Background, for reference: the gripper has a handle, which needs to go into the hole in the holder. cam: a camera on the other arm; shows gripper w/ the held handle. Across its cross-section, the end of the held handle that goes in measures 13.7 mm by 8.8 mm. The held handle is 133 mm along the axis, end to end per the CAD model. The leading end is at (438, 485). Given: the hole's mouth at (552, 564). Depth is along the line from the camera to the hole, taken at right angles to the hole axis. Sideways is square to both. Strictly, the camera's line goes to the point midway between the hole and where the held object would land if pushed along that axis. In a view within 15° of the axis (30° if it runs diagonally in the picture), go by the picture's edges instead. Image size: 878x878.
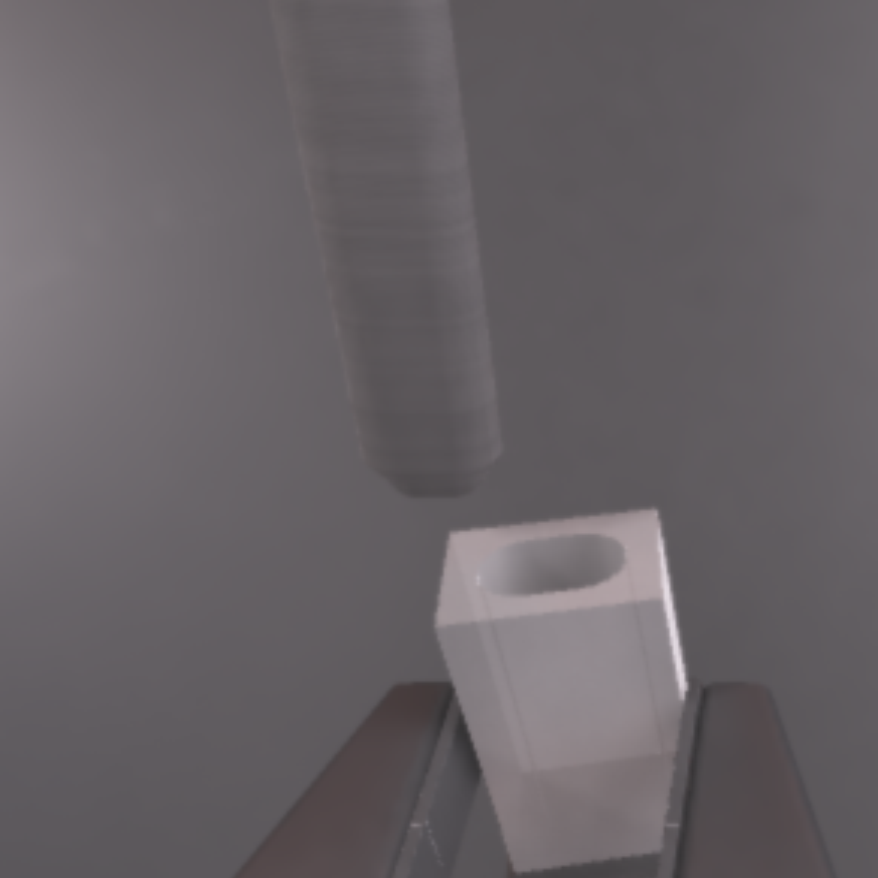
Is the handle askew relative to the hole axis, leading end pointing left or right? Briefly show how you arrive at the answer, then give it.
Leading end at (438, 485)
30 mm back along its center line: (390, 186)
If it were straight, that would be at (349, 187)
The difference has a component of 39.8 px right
At about 11.9 px/mm, that's 39.8 / 11.9 = 3.3 mm
Its back end leans asin(3.3 / 30) = 6° that way, so its leading end points left
Final answer: Left

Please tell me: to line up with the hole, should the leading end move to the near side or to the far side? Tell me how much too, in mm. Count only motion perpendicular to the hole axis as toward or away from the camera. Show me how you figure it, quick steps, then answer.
Leading end at (438, 485), hole at (552, 564)
Gap along the axis ≈ 6.3 mm
Pushed straight in, it lands at (453, 536)
Its miss has a component of 47.7 px to the far side
Scale that way ≈ 4.99 px/mm
Offset = 47.7 / 4.99 = 9.6 mm
Final answer: Near side, 9.6 mm

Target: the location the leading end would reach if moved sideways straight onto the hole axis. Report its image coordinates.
(539, 511)

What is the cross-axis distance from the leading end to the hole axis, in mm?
13.1 mm
